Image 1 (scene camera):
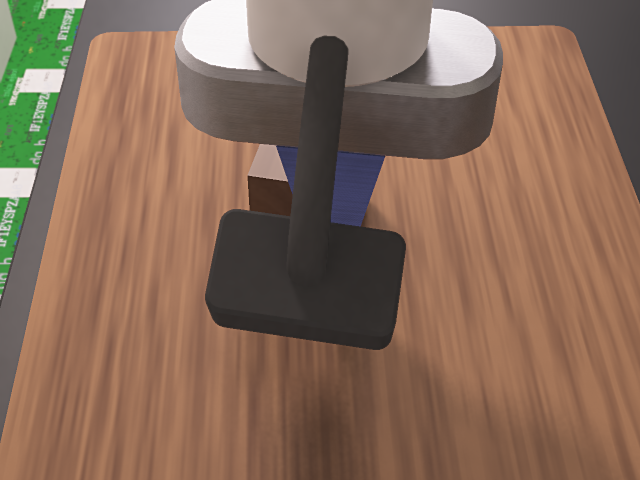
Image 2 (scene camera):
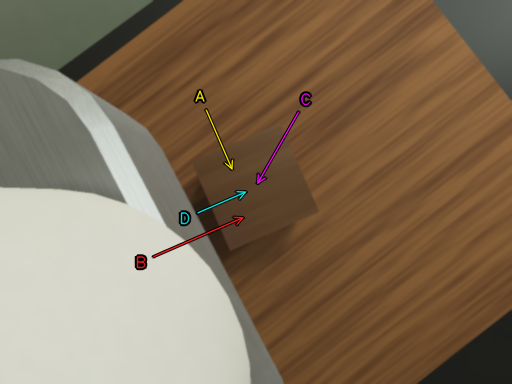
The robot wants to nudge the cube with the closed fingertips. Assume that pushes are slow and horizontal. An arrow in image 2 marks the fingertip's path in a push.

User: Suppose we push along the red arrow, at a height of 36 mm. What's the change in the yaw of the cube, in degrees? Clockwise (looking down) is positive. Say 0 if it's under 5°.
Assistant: -14
